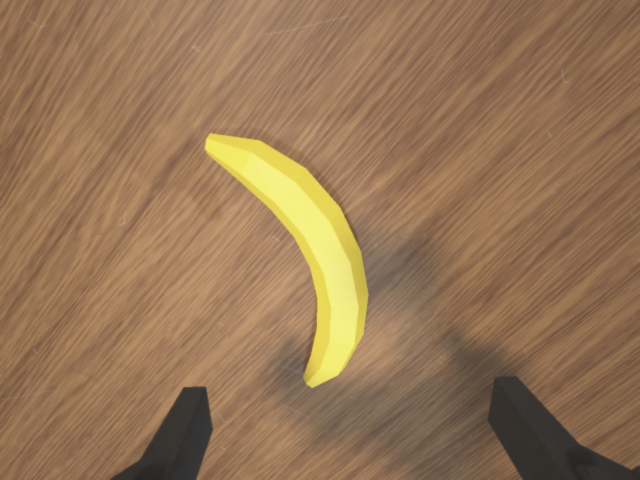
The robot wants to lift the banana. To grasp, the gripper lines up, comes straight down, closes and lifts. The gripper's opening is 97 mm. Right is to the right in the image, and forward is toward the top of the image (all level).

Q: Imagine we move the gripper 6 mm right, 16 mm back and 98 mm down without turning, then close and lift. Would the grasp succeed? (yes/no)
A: yes

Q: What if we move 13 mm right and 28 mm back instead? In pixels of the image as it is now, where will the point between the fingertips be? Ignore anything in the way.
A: (384, 465)

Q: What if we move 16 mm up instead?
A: (356, 446)

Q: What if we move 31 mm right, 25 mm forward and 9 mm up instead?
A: (460, 357)

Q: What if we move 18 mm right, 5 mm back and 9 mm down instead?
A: (395, 394)
